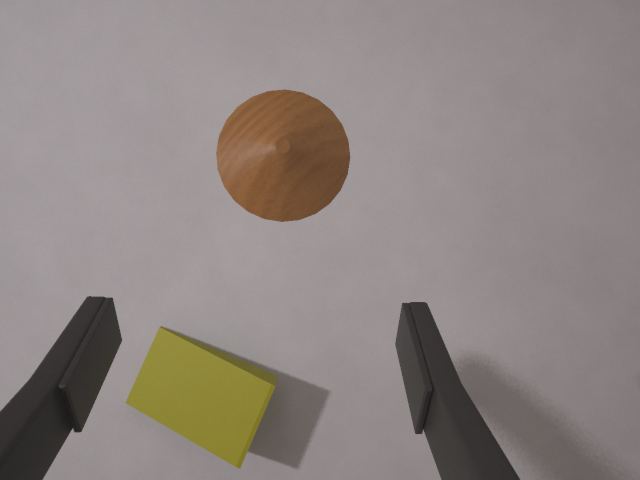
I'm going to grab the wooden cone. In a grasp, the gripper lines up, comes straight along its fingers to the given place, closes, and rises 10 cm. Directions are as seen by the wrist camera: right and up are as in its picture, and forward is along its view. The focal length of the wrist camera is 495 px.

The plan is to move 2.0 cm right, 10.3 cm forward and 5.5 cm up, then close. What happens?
A finger hits the wooden cone on the way in.

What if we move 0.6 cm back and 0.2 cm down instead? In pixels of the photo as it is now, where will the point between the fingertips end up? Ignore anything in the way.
(257, 331)

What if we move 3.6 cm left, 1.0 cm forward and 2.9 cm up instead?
(147, 222)
